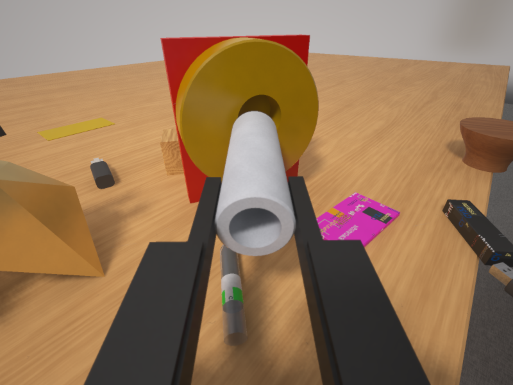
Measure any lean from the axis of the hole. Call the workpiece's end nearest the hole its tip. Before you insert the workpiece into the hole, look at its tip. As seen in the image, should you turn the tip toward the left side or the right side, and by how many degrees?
The left side, 20 degrees
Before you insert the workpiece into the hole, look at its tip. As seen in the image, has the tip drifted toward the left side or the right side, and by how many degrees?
The right side, 20 degrees
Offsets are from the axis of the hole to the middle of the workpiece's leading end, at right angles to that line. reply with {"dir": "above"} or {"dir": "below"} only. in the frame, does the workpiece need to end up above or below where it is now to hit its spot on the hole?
{"dir": "above"}
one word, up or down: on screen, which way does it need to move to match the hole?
up
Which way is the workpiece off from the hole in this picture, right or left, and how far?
Left, 9.1 mm
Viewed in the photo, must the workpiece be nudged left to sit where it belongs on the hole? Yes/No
No
